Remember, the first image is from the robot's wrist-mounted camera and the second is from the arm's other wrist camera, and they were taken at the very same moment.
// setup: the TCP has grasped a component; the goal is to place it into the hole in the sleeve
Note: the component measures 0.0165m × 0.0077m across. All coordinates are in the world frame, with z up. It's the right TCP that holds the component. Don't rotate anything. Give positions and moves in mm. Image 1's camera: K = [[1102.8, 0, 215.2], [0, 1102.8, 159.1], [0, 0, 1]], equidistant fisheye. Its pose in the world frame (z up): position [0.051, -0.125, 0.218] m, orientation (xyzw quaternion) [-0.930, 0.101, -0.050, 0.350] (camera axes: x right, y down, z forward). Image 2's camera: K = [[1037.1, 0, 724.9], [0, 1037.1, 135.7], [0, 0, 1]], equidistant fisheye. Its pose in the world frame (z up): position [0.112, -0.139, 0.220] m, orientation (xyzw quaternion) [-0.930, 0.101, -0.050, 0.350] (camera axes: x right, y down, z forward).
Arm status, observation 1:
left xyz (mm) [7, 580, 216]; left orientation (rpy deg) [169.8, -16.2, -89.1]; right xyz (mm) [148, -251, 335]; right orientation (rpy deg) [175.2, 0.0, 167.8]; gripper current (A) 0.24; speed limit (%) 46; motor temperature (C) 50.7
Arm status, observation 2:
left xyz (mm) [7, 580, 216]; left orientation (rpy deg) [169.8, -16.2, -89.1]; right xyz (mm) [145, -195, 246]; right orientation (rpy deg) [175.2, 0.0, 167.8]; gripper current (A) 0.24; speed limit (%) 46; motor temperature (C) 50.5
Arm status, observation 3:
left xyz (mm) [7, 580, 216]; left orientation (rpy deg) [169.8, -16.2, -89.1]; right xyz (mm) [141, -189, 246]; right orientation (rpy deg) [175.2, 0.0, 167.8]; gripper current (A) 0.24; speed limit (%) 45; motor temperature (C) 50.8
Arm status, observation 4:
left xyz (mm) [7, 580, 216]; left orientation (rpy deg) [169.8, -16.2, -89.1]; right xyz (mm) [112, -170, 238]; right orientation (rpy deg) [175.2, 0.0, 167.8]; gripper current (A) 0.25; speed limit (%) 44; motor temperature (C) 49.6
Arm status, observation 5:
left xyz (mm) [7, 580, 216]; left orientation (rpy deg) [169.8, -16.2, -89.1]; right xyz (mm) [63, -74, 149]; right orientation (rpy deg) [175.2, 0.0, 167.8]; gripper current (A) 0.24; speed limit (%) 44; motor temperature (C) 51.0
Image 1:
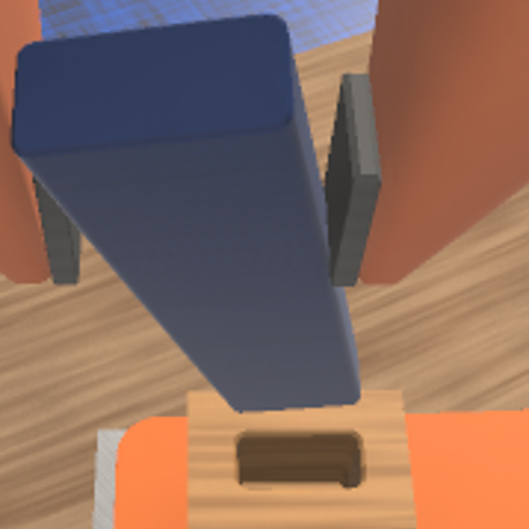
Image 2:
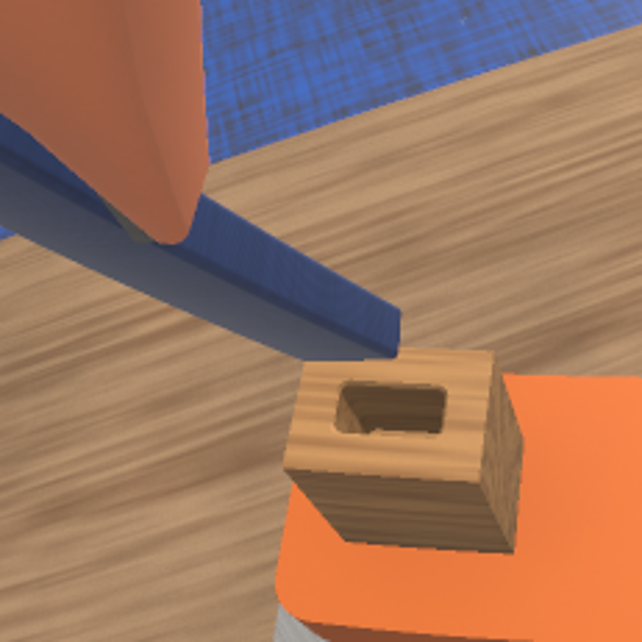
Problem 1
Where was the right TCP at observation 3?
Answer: [141, -189, 246]
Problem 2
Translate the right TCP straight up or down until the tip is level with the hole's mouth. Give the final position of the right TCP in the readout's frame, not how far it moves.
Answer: [63, -74, 132]
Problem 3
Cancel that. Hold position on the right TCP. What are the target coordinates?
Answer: [63, -74, 149]
